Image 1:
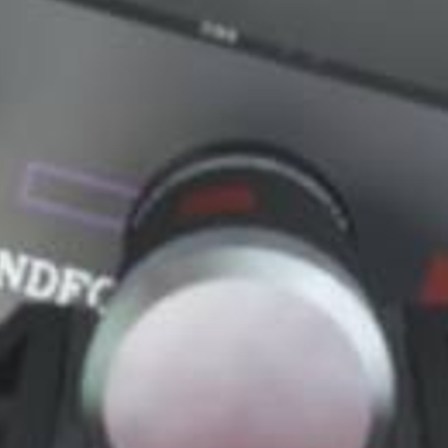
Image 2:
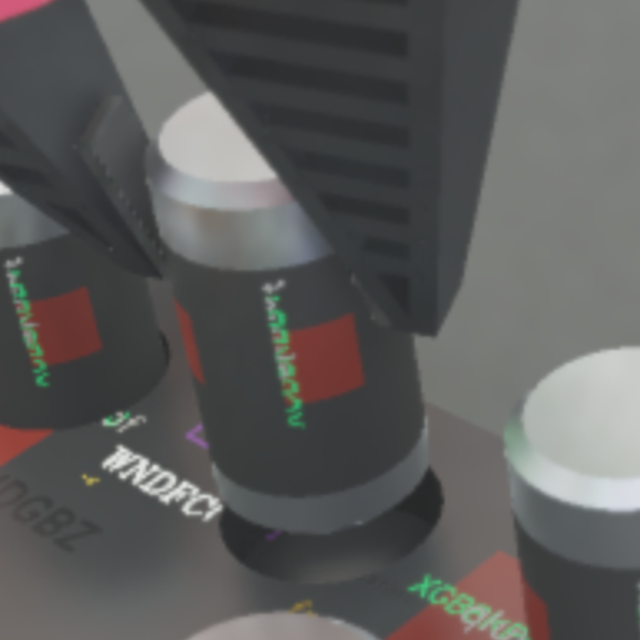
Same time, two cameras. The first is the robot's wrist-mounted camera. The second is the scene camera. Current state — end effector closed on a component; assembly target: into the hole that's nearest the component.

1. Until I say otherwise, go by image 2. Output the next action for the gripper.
It's lined up and straight, so push it straight in.
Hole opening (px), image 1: (239,255)
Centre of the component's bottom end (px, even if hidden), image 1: (239,266)
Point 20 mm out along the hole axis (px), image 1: (238,301)
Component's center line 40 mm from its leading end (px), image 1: (238,379)
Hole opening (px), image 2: (331,509)
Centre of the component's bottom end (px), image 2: (325,475)
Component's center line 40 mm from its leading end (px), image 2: (270,186)
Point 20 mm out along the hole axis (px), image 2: (306,375)
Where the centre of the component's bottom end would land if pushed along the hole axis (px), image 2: (331,509)
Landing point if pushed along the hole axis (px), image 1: (239,255)
